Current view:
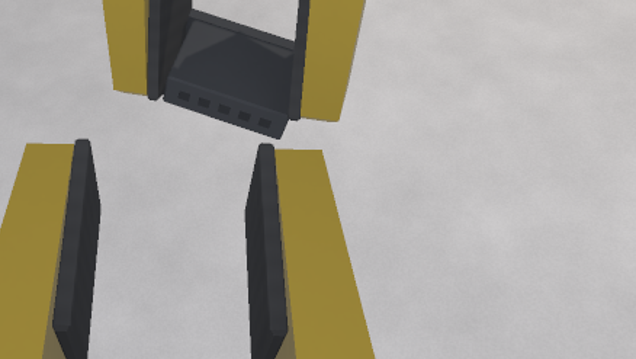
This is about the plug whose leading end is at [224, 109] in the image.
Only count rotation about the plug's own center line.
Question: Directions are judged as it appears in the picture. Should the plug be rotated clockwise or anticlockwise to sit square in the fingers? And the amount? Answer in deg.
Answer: anticlockwise, 15°
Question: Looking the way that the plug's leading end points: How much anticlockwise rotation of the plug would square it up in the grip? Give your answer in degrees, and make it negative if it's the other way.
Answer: -15
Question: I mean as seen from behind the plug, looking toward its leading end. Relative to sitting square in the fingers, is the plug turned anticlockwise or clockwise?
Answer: anticlockwise
